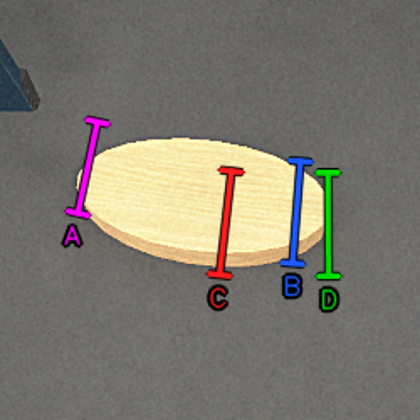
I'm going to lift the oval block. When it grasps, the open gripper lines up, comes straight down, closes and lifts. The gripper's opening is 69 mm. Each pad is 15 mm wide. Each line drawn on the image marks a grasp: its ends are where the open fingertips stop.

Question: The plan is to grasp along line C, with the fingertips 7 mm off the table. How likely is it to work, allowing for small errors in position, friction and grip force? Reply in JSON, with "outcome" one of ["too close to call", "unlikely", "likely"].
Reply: {"outcome": "unlikely"}
